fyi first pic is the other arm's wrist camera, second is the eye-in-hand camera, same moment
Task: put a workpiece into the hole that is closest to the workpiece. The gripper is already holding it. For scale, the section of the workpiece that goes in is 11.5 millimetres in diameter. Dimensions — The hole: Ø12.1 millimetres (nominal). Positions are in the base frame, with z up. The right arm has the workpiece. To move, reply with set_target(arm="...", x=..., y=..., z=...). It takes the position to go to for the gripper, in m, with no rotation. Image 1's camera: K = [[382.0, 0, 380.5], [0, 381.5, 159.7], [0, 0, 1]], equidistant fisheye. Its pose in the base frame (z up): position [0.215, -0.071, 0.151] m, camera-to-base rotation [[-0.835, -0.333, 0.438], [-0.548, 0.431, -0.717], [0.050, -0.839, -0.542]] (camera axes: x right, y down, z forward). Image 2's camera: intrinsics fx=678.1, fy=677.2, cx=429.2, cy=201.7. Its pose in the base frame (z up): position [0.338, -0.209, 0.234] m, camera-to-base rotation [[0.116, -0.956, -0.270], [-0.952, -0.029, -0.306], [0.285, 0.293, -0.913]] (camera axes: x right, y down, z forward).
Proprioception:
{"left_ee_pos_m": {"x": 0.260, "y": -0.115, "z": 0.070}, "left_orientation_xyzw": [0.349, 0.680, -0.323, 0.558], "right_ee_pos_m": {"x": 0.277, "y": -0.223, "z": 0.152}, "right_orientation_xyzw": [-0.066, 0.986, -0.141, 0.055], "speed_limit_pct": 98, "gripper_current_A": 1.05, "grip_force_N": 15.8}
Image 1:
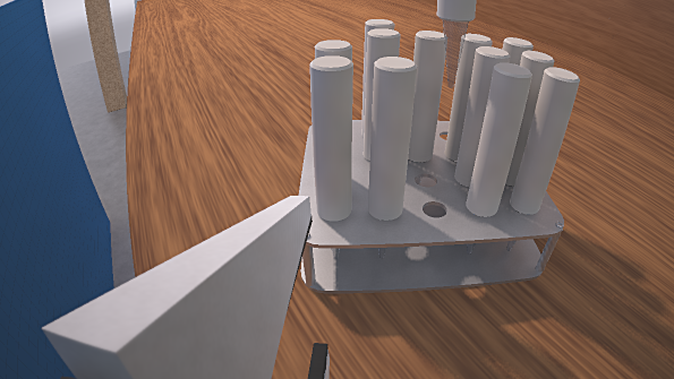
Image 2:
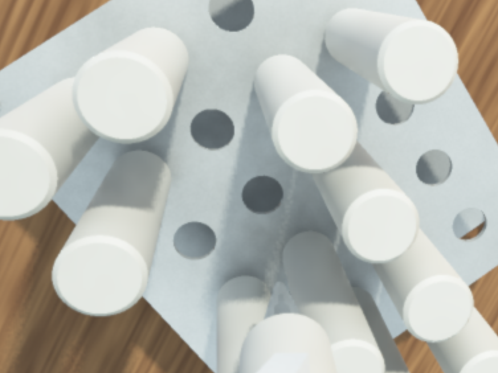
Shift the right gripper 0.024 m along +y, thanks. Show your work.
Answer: Now at {"x": 0.277, "y": -0.223, "z": 0.152}
Move by {"x": 0.000, "y": 0.024, "z": 0.000}
x: 0.277 + 0.000 = 0.277
y: -0.223 + 0.024 = -0.199
z: 0.152 + 0.000 = 0.152
Answer: set_target(arm="right", x=0.277, y=-0.199, z=0.152)
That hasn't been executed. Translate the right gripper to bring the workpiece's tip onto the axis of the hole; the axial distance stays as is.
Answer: set_target(arm="right", x=0.283, y=-0.222, z=0.152)
